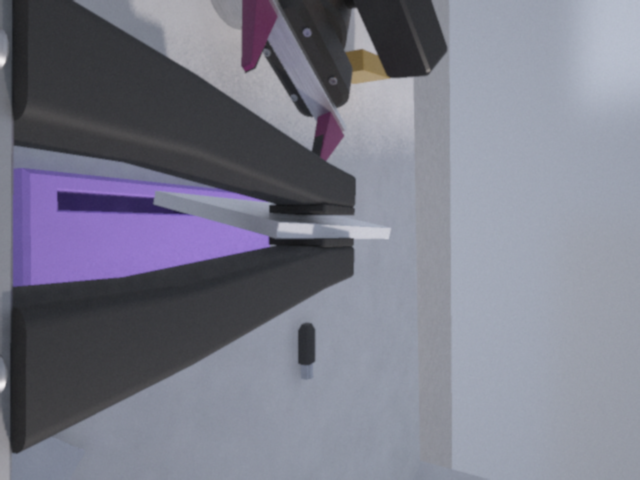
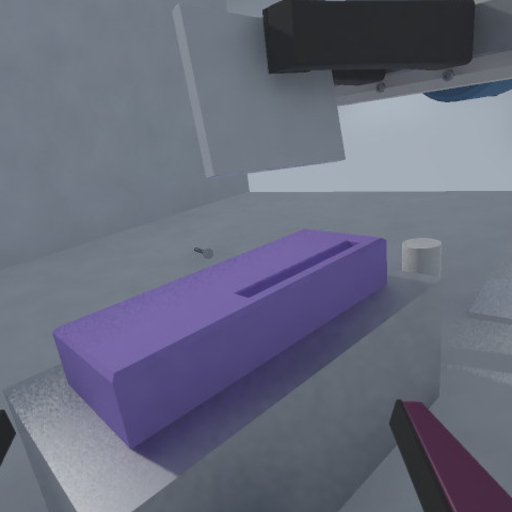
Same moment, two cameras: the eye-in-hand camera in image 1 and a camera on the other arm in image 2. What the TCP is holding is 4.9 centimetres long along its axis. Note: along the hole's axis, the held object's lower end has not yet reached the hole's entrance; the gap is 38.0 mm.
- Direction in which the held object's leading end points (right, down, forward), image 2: [0.20, 0.97, 0.13]
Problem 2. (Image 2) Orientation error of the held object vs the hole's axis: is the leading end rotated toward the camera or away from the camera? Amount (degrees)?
10.4 deg toward
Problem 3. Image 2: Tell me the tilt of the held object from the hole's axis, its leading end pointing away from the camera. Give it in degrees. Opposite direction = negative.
-10.4
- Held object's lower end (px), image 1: (230, 204)
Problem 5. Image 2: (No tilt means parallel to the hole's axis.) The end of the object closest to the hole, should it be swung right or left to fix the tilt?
It should be swung left.
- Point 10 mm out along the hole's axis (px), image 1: (161, 204)
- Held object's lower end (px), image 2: (285, 168)
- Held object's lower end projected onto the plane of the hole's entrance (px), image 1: (157, 205)
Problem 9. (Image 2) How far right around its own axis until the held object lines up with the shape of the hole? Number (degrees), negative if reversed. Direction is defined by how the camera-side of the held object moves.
0.9
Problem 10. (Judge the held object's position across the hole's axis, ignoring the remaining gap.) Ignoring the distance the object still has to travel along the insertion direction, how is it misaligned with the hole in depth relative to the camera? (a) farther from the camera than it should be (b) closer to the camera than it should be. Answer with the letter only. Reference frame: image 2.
b
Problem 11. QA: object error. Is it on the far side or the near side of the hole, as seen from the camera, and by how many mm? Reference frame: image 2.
Near side, 5 mm
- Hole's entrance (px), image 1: (143, 204)
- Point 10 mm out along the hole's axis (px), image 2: (303, 239)
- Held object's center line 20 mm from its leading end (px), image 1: (272, 214)
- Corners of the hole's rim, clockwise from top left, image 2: (235, 293), (348, 240), (361, 241), (248, 297)
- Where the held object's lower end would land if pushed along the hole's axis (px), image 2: (294, 269)
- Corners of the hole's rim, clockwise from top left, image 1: (58, 190), (205, 200), (205, 215), (58, 210)
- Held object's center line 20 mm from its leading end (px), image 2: (274, 109)
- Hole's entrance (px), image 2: (305, 264)
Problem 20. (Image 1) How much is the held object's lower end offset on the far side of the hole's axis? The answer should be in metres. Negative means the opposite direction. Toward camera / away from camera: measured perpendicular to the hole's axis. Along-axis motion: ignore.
0.007
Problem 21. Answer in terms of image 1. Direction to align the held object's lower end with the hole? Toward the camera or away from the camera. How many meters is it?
0.007 m toward
